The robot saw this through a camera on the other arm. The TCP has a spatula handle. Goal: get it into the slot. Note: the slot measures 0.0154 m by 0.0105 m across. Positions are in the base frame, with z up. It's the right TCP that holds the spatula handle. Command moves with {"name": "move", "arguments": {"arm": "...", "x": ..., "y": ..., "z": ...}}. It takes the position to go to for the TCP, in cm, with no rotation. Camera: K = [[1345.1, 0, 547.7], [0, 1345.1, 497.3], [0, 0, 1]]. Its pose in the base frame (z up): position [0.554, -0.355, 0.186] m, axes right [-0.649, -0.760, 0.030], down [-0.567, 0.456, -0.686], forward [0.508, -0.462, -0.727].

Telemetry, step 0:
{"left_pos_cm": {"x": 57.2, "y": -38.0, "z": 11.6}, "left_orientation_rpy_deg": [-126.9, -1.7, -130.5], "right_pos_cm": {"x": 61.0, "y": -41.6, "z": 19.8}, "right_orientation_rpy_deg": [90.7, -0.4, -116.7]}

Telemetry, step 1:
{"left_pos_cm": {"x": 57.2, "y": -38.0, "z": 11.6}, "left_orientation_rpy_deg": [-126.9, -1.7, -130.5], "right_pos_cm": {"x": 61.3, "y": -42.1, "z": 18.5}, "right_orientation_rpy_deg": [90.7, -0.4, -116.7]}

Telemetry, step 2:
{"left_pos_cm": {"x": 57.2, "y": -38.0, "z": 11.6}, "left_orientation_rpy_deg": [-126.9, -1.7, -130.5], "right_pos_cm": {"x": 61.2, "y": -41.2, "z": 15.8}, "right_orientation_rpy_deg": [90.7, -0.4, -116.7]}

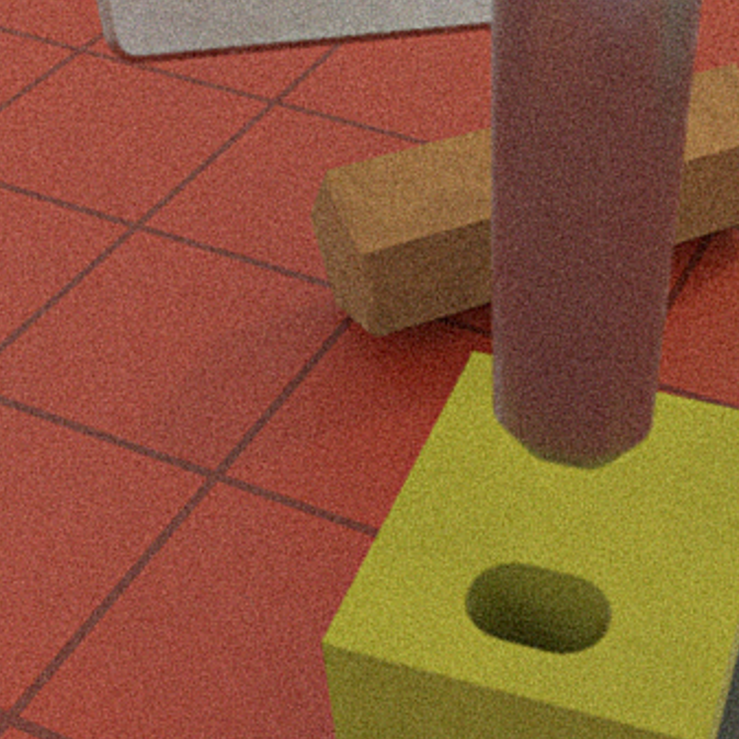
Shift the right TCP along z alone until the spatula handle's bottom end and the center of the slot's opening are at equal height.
{"name": "move", "arguments": {"arm": "right", "x": 61.2, "y": -41.2, "z": 13.2}}
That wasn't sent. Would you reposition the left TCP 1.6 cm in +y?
{"name": "move", "arguments": {"arm": "left", "x": 57.2, "y": -36.4, "z": 11.6}}
